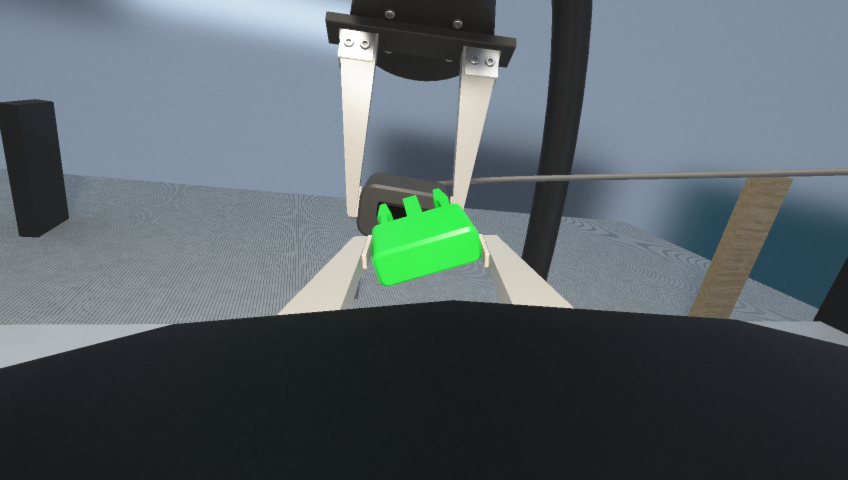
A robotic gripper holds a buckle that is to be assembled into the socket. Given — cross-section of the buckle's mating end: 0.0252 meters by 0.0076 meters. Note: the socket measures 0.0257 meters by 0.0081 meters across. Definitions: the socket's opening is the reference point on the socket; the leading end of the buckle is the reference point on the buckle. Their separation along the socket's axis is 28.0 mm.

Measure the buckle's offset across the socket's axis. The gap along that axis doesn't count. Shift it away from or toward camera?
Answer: Away

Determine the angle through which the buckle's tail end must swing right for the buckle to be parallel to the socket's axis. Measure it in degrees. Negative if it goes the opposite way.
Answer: -7

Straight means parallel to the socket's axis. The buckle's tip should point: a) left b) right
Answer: b

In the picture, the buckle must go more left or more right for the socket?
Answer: More left

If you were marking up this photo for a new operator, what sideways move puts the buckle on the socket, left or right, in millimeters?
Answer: Left, 2.1 mm

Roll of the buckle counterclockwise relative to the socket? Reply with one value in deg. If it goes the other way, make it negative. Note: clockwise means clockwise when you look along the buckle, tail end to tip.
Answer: 24

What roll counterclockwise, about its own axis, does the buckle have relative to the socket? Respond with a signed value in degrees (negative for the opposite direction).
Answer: 24

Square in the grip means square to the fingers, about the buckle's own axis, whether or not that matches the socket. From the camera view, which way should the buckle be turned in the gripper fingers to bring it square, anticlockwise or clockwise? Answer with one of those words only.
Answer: clockwise

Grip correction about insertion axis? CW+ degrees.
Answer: +14°
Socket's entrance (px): [405, 214]
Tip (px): [411, 206]
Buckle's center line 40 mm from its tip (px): [425, 248]
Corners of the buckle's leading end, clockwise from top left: [379, 205], [438, 188], [443, 207], [385, 223]
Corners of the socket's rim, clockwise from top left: [378, 200], [435, 210], [432, 227], [375, 218]
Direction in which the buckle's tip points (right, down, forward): [-0.11, -0.38, 0.92]
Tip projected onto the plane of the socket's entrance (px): [413, 188]
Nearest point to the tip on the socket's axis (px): [403, 236]
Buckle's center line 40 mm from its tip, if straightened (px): [408, 245]
